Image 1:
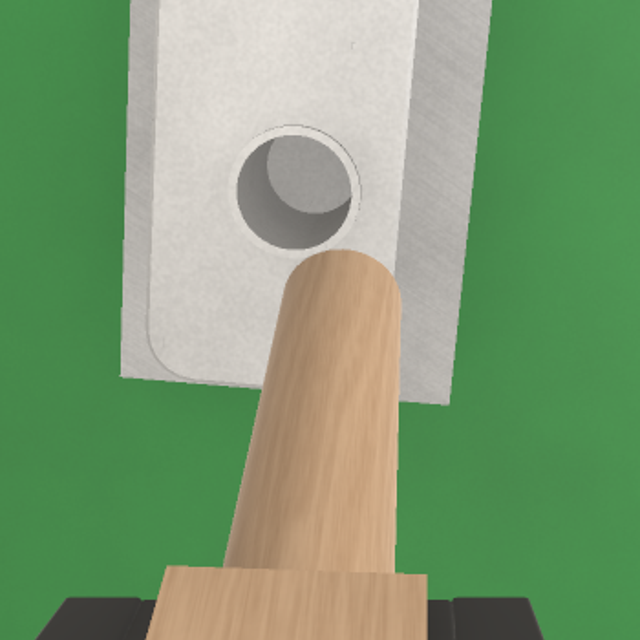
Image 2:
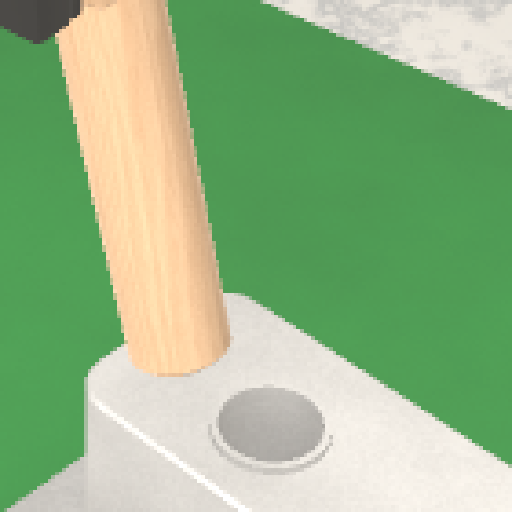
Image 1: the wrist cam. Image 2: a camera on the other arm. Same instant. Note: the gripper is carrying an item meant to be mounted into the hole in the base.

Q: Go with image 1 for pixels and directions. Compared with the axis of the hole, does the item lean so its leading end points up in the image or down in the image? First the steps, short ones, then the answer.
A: Leading end at [342, 298]
50 mm back along its center line: [312, 550]
If it were straight, that would be at [313, 420]
The difference has a component of 137.8 px down in the image
At about 9.96 px/mm, that's 137.8 / 9.96 = 13.8 mm
Its rear end leans asin(13.8 / 50) = 16° that way, so its leading end points up in the image
So: Up
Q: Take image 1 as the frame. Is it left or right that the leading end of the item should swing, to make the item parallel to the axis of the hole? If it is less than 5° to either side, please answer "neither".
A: neither
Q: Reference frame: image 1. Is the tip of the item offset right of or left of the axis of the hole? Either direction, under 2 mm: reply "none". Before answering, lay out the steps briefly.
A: Leading end at [342, 298], hole at [294, 193]
Gap along the axis ≈ 13.4 mm
Pushed straight in, it lands at [347, 278]
Its miss has a component of 51.7 px right
Scale that way ≈ 6.83 px/mm
Offset = 51.7 / 6.83 = 7.6 mm
So: Right
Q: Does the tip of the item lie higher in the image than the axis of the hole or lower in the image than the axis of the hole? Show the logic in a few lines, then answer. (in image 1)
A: Leading end at [342, 298], hole at [294, 193]
Gap along the axis ≈ 13.4 mm
Pushed straight in, it lands at [347, 278]
Its miss has a component of 85.3 px down in the image
Scale that way ≈ 6.77 px/mm
Offset = 85.3 / 6.77 = 12.6 mm
So: Lower
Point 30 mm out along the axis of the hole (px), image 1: [269, 225]
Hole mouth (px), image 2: [271, 423]
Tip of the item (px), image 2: [181, 351]
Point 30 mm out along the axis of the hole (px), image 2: [284, 280]
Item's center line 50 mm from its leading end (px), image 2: [118, 57]
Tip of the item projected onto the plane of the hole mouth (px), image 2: [178, 412]
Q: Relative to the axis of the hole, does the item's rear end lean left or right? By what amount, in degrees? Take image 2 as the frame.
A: Left, 13°
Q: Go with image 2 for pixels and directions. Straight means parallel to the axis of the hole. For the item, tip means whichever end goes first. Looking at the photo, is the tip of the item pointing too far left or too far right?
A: It's pointing too far right.
